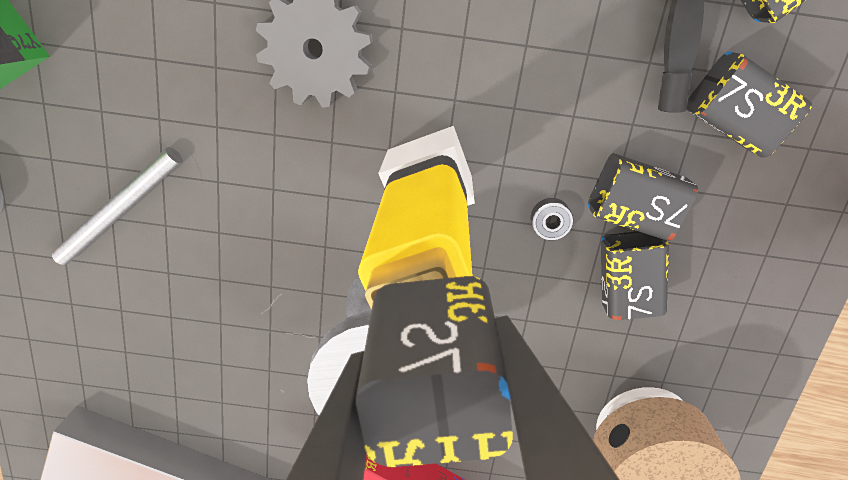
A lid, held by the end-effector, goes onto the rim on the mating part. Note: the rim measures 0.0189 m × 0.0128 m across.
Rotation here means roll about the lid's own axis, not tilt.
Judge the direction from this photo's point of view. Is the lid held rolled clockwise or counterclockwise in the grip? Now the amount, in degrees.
9.9° clockwise
